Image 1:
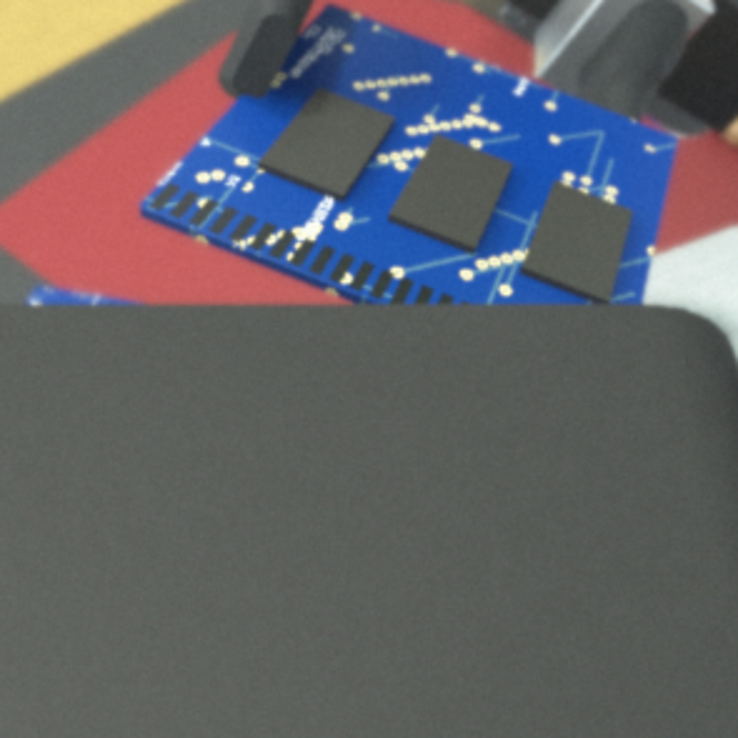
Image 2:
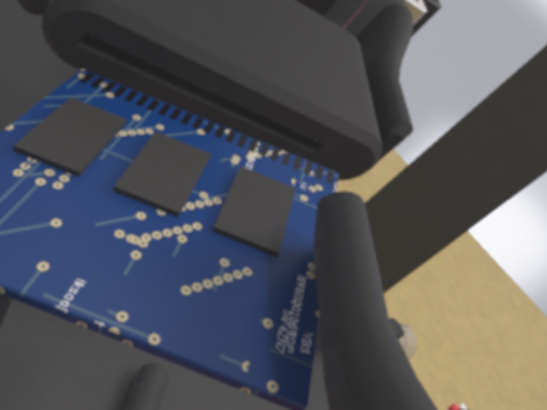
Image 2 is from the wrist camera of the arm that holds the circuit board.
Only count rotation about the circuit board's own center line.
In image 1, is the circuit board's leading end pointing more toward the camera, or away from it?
Toward
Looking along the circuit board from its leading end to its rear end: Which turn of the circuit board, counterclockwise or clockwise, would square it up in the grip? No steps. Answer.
Clockwise
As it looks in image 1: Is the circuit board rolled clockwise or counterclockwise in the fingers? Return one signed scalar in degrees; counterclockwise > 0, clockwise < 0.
19
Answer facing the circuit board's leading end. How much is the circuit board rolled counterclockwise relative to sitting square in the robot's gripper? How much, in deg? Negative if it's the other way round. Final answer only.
19
